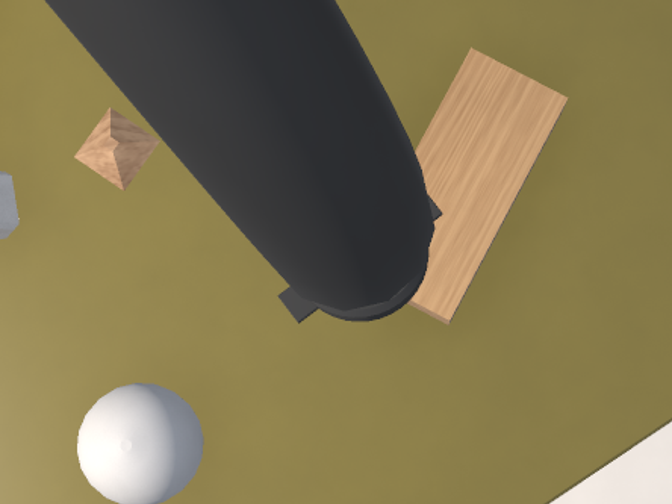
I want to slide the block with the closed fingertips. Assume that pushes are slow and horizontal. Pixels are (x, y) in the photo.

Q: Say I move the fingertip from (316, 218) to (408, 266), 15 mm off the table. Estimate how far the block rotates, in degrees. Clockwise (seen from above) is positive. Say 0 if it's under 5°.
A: -19
